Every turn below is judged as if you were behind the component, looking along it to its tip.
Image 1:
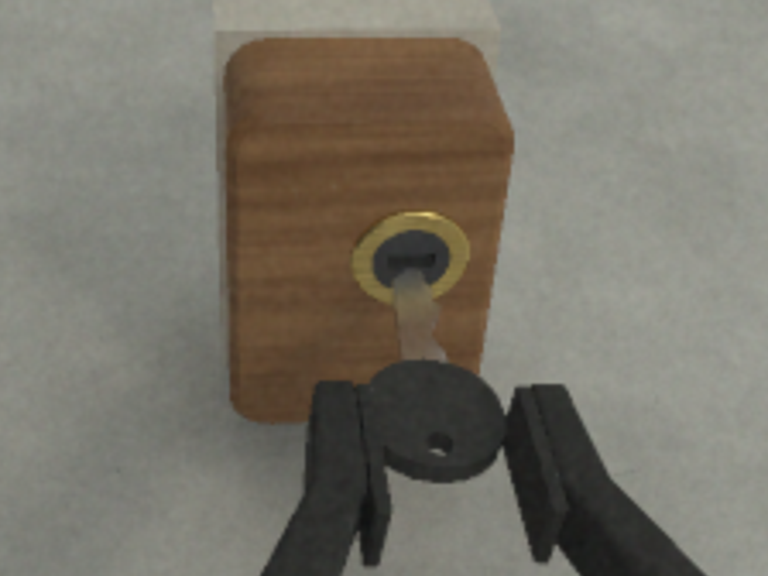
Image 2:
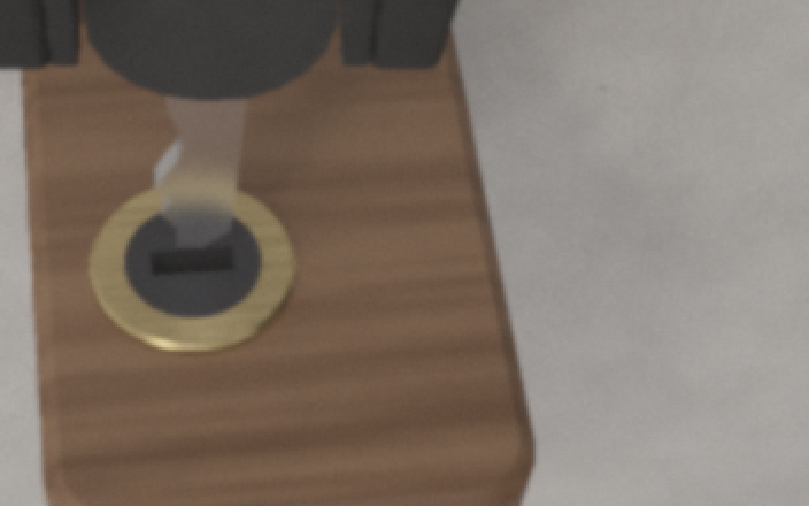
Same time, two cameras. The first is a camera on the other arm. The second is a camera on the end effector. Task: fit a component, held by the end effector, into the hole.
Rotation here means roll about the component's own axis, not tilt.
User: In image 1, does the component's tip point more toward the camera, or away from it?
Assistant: Away
